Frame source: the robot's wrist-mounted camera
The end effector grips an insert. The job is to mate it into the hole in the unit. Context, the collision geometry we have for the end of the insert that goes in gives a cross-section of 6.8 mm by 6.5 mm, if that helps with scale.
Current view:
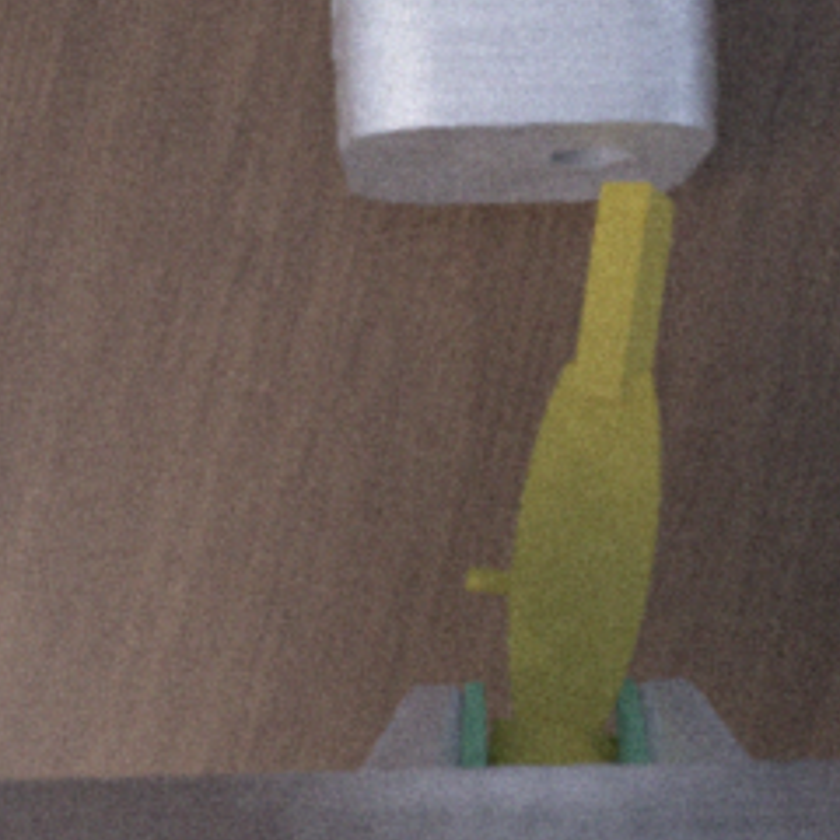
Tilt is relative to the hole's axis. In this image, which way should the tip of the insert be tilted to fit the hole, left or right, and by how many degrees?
Left, 9 degrees
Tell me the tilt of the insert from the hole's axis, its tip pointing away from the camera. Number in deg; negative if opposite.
15
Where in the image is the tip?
[633, 197]
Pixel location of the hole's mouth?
[591, 158]
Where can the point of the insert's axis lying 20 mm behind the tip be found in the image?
[601, 421]
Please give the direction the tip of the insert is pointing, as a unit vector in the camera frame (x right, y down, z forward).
[0.15, -0.98, 0.12]
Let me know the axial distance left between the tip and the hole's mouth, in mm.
3
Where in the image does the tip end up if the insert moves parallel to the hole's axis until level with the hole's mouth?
[633, 157]
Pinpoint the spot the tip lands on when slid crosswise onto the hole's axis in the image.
[592, 197]
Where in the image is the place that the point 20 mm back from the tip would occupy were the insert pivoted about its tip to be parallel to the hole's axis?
[637, 432]
